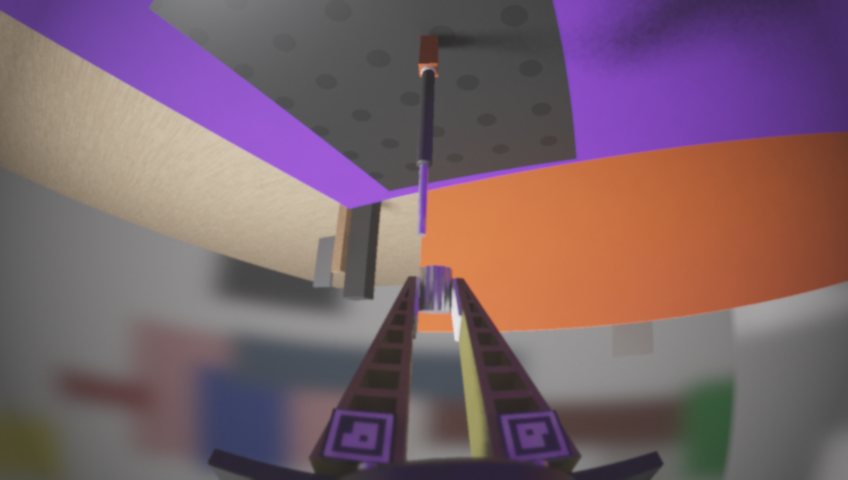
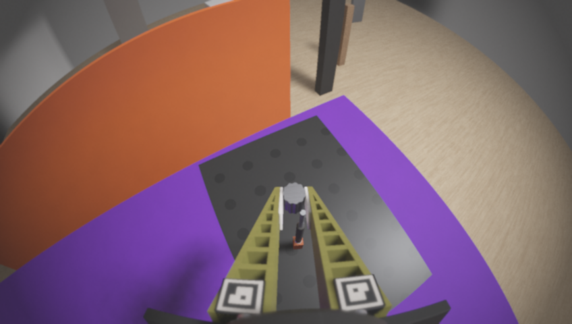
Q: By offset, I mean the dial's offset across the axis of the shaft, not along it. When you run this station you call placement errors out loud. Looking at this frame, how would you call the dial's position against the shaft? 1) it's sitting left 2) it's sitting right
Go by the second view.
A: 1
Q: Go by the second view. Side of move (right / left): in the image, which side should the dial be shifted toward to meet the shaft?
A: Right
